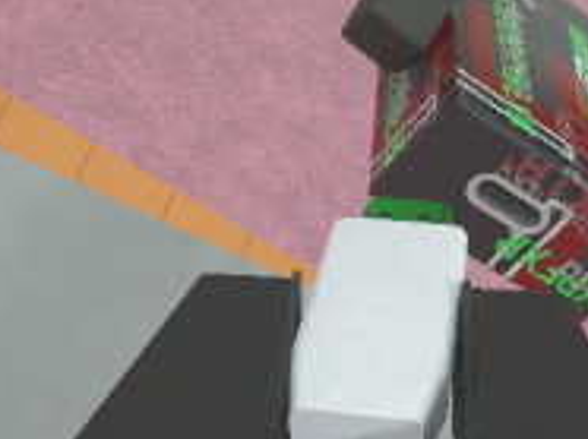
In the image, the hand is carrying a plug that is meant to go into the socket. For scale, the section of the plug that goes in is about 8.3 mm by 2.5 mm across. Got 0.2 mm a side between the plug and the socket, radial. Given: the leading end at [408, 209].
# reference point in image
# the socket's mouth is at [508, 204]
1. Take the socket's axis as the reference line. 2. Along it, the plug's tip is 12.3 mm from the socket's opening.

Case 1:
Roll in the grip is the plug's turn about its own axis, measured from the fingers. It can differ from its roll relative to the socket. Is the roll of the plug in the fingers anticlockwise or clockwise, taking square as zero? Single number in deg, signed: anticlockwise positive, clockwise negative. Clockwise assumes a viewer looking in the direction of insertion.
2

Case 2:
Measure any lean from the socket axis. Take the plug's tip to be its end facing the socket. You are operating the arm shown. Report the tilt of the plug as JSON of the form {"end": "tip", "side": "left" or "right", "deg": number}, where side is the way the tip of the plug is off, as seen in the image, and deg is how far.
{"end": "tip", "side": "right", "deg": 6}

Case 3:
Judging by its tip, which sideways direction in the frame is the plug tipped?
Right

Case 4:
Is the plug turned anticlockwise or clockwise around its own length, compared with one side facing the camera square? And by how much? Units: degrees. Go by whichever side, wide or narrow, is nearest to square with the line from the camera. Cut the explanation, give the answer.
anticlockwise, 10°

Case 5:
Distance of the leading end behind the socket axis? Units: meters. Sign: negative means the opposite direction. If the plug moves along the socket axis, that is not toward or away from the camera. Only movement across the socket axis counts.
-0.009

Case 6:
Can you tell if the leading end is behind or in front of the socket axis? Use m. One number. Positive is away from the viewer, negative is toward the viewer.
-0.009

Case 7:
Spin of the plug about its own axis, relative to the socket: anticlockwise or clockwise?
anticlockwise

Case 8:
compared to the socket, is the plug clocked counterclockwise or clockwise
counterclockwise

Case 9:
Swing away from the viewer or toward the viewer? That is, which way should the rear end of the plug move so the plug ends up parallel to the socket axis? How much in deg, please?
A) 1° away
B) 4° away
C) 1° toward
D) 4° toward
B

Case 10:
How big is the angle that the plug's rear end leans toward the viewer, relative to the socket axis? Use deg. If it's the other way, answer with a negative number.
4
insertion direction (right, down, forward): [0.04, -0.58, 0.82]
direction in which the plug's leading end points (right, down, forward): [0.15, -0.52, 0.84]
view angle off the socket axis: 35°
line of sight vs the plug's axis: 32°
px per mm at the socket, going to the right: 9.3
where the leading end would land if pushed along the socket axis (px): [410, 142]
